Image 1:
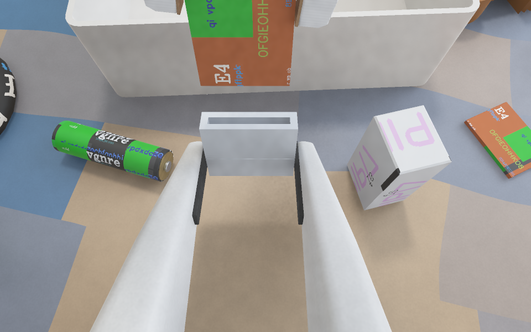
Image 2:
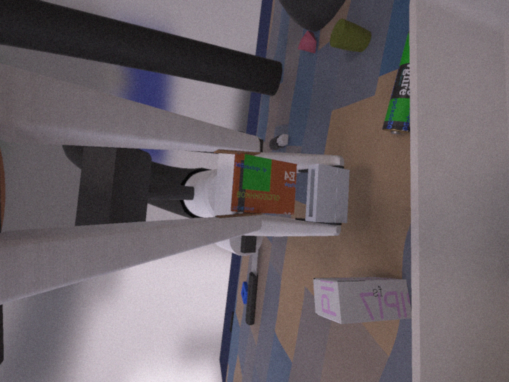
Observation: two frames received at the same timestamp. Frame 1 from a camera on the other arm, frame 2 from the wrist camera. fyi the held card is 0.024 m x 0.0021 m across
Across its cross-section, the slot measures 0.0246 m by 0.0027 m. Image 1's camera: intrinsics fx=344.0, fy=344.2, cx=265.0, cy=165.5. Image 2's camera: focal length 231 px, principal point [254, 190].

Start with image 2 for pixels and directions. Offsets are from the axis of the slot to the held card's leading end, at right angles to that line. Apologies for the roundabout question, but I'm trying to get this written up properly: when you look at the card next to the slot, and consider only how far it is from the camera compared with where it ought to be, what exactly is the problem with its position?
It's too close to the camera
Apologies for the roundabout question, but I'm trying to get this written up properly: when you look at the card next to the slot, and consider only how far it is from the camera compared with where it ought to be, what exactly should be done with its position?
Move it farther from the camera
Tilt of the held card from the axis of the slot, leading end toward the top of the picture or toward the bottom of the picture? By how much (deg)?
0°
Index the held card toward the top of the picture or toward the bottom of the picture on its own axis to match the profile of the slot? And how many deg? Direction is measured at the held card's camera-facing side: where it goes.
0°
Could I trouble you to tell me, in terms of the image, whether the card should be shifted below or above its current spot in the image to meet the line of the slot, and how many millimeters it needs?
Below, 0.7 mm
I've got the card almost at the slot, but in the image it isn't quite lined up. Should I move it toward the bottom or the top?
bottom
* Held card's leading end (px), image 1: [245, 83]
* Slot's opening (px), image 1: [248, 120]
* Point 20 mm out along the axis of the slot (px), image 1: [245, 64]
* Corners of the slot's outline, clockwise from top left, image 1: [208, 117], [289, 117], [290, 123], [207, 123]
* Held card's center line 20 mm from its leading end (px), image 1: [241, 13]
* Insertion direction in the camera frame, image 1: [0.00, 0.60, 0.80]
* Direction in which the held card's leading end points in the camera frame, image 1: [0.00, 0.60, 0.80]
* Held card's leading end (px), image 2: [294, 189]
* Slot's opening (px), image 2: [311, 192]
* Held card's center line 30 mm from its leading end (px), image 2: [237, 182]
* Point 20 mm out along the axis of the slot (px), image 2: [280, 188]
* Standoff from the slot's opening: 1.27 cm
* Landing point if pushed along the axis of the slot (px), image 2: [313, 191]
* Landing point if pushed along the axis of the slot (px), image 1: [247, 117]
